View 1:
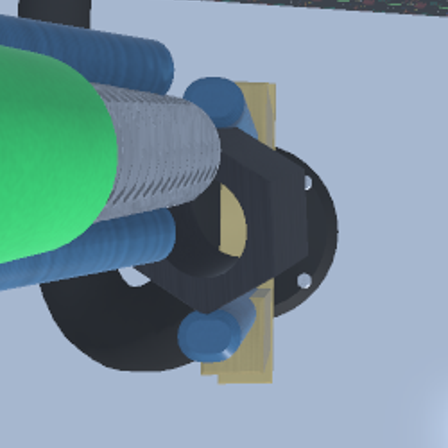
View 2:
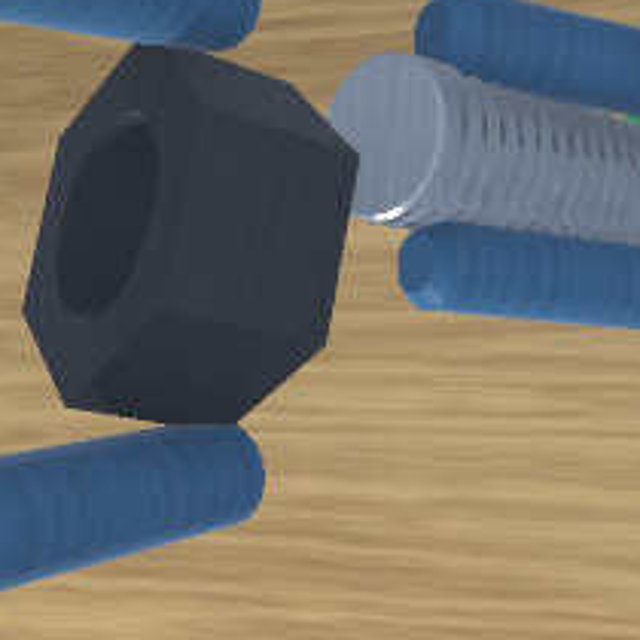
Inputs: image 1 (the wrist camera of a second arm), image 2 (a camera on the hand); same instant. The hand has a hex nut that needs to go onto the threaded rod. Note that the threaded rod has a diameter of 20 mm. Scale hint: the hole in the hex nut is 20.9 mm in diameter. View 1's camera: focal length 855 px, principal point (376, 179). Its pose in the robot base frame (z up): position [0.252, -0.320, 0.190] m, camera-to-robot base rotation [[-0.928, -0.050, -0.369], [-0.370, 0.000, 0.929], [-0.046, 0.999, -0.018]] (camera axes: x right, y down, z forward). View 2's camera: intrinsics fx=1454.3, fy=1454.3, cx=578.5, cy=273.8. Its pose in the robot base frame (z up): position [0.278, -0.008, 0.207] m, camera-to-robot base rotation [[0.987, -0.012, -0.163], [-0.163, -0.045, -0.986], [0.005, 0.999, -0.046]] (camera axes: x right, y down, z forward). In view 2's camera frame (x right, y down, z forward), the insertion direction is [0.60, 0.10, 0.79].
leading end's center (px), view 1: (198, 226)
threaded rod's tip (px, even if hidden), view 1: (169, 150)
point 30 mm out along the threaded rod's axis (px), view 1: (218, 149)
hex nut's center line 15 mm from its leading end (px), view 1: (233, 211)
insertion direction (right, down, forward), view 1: [-0.11, 0.04, -0.99]
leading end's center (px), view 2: (261, 255)
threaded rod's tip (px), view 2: (377, 135)
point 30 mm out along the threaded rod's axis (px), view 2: (152, 80)
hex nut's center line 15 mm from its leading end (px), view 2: (124, 220)
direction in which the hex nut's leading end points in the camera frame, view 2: [0.74, 0.22, 0.64]
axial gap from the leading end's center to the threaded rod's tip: 14.8 mm
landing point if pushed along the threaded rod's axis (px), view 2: (364, 270)
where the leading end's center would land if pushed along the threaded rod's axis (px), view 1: (172, 234)
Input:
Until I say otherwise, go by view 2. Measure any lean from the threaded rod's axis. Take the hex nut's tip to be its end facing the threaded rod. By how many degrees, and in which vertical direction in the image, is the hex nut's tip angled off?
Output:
5.2° down
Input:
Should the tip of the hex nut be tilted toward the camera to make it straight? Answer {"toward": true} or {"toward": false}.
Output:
{"toward": false}
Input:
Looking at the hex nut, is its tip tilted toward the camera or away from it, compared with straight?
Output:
toward
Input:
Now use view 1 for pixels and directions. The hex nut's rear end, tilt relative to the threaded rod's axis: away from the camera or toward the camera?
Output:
toward
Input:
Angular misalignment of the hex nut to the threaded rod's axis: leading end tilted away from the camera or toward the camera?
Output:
away
